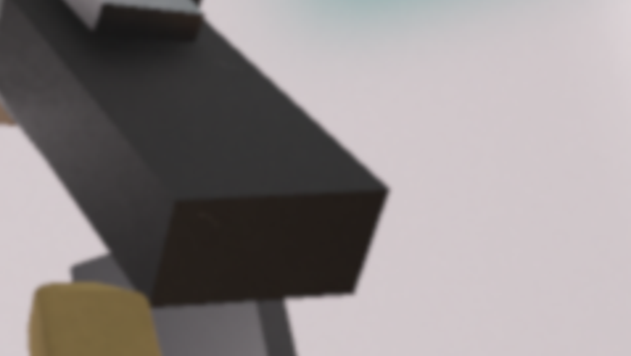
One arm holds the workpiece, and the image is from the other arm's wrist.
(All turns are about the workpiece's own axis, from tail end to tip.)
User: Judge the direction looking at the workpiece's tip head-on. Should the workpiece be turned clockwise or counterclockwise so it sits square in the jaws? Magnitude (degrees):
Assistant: 7° clockwise
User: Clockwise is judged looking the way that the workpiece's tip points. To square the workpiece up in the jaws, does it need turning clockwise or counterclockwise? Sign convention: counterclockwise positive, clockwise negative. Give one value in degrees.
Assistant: 7
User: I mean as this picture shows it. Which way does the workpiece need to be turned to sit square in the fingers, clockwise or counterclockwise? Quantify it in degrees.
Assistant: 7° clockwise
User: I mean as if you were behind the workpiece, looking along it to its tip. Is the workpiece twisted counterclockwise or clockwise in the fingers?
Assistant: clockwise
